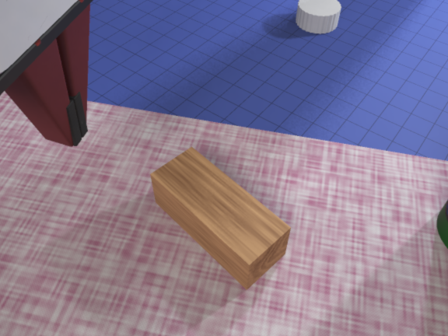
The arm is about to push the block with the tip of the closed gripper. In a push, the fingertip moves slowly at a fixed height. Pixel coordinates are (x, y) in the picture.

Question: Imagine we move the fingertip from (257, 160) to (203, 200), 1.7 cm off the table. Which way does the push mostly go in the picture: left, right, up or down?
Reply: left

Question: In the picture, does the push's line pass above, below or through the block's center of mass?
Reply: Above it

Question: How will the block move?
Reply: It slides, and turns counterclockwise by about 30° (seen from above).
